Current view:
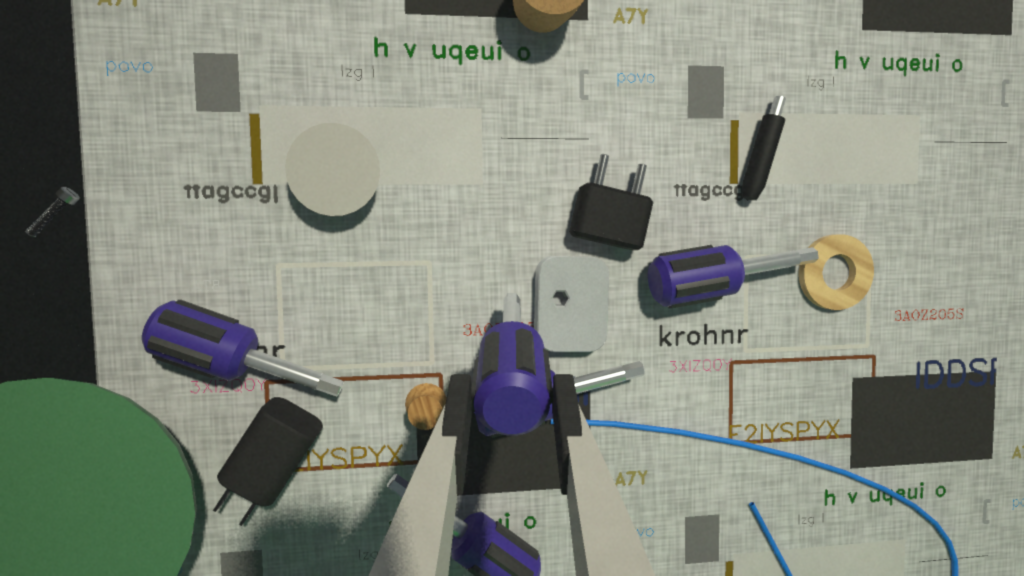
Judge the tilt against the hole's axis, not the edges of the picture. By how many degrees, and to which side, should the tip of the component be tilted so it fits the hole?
7° to the left

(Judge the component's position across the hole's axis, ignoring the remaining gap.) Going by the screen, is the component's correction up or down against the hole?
The correction is down on the screen.

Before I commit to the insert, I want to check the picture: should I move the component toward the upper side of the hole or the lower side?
Move it toward the lower side in the picture.

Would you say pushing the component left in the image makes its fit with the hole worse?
Yes

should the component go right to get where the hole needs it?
yes

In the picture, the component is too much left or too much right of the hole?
Too much left

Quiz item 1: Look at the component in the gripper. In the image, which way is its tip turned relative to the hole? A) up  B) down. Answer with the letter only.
A
